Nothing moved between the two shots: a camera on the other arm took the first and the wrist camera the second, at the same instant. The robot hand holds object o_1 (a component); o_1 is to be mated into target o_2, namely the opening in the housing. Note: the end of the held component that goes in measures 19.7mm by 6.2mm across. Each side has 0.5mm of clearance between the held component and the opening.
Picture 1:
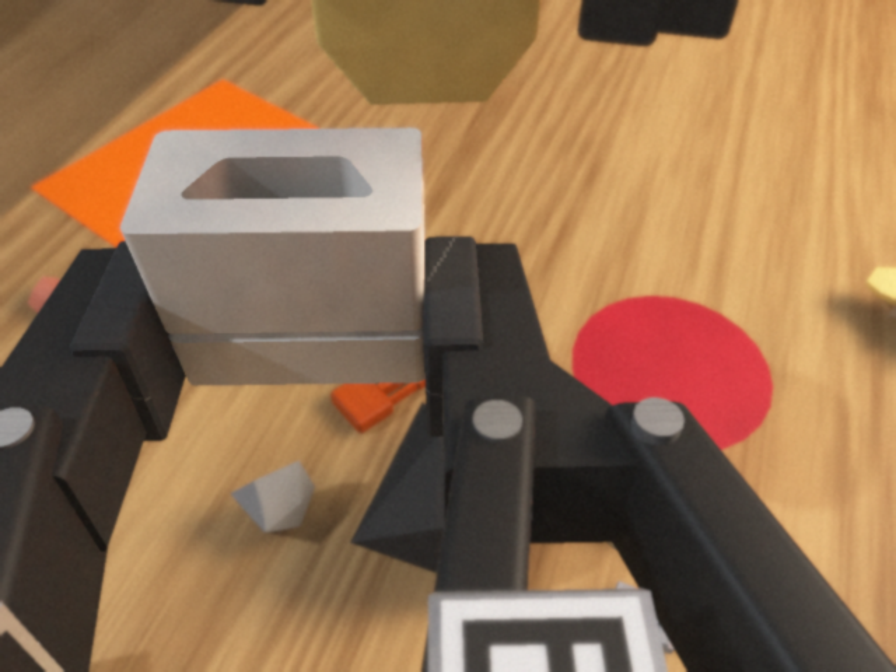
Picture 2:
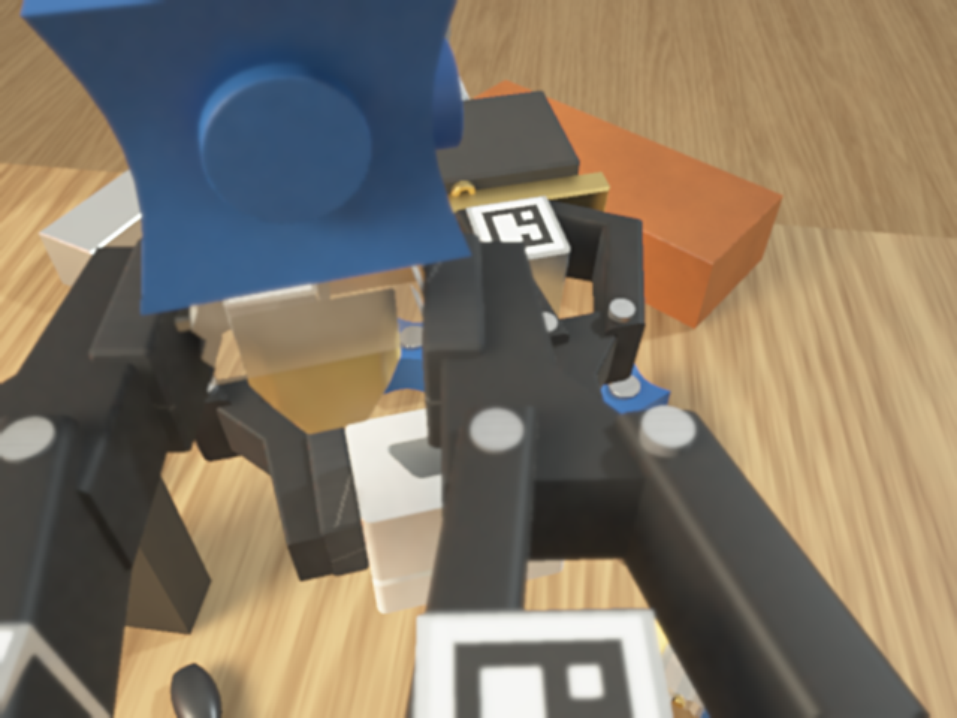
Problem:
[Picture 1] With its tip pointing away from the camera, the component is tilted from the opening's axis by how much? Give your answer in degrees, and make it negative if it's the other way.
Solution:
0

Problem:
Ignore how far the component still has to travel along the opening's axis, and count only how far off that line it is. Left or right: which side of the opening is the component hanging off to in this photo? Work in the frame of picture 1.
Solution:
right

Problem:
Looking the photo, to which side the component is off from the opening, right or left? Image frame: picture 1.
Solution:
Right

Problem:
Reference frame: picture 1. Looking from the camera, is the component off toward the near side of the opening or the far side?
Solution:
Near side

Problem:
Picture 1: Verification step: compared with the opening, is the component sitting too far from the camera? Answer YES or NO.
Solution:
NO

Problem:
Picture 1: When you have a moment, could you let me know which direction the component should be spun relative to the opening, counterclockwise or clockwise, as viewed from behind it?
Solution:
Clockwise

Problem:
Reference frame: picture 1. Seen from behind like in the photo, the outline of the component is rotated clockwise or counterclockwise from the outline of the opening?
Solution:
counterclockwise
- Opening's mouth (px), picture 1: [280, 177]
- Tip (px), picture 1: [428, 92]
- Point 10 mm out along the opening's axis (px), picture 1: [263, 98]
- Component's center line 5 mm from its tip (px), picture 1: [427, 45]
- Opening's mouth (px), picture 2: [459, 450]
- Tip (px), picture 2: [336, 417]
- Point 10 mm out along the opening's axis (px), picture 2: [458, 406]
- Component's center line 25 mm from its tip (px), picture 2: [309, 275]
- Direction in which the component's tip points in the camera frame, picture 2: [0.00, 0.70, 0.71]
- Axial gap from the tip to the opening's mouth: 11 mm
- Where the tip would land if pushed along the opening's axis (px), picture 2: [345, 466]
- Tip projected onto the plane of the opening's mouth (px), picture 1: [430, 182]

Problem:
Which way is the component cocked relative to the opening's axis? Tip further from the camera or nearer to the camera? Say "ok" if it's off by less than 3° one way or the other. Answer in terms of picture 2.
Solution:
ok

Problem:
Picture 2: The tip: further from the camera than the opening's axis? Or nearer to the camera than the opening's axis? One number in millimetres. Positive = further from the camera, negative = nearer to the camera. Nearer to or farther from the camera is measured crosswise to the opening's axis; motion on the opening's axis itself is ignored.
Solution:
-1

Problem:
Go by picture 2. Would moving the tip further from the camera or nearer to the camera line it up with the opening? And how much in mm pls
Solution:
1 mm further
